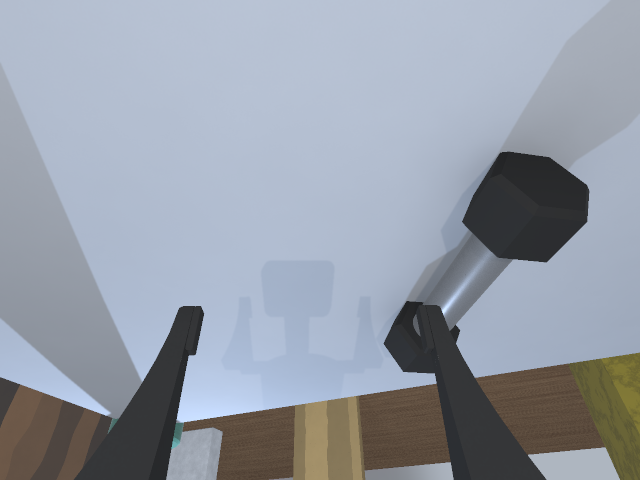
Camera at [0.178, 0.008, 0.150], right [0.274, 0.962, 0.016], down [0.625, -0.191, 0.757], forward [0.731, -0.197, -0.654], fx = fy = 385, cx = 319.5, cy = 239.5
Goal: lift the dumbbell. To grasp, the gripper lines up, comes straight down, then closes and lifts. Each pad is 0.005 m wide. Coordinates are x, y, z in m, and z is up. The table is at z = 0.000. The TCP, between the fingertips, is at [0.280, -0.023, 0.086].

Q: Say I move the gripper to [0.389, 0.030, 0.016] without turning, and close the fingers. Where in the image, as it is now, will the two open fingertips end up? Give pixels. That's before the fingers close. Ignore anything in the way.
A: [389, 282] and [498, 282]

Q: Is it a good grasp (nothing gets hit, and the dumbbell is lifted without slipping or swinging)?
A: Yes

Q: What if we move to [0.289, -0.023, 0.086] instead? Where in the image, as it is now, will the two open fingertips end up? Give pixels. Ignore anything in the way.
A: [216, 322] and [419, 321]

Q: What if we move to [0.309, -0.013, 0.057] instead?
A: [271, 278] and [433, 277]

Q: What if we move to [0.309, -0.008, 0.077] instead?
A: [281, 317] and [459, 316]
